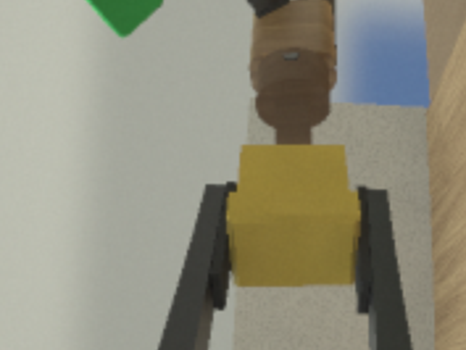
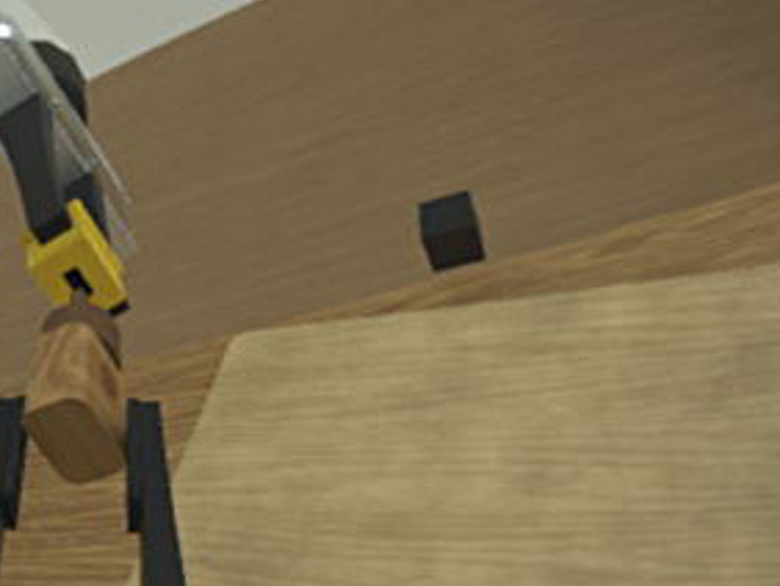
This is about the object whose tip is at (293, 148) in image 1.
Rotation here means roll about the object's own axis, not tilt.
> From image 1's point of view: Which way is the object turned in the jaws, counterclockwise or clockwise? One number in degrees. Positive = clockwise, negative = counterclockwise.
+27
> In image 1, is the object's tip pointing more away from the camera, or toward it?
Toward
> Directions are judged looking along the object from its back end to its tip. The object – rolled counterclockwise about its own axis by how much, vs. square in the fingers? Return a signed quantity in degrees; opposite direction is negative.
+27
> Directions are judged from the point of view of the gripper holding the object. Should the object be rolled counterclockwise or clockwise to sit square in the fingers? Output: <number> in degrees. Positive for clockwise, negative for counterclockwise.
+27
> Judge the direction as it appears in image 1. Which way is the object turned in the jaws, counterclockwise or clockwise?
Clockwise
